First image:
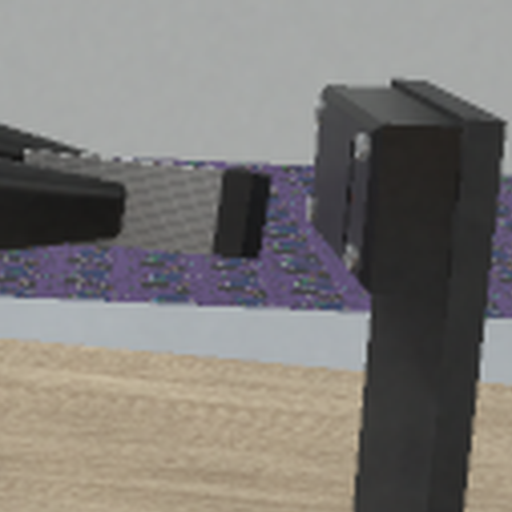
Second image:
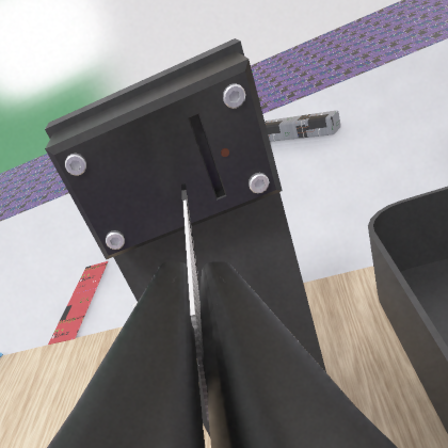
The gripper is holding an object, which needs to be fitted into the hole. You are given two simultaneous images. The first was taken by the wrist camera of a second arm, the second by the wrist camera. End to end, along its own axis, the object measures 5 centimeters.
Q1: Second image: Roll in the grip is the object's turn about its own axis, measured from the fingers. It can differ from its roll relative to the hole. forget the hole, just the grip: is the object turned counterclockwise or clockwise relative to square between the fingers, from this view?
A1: counterclockwise
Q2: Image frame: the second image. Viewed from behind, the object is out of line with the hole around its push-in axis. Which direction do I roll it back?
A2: Counterclockwise
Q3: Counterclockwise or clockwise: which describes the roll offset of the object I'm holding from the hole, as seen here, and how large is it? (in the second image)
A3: Clockwise, 13°.
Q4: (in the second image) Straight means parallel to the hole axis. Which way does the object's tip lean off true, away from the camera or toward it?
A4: Away
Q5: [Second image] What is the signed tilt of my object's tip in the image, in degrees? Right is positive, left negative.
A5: 3°
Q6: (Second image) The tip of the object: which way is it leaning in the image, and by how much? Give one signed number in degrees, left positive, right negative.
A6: -3°
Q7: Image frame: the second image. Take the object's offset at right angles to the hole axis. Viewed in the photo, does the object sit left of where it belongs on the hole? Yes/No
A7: Yes
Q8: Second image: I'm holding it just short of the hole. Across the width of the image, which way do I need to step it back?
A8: To the right.
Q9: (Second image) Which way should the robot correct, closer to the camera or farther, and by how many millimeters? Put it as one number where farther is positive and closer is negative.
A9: -8 mm
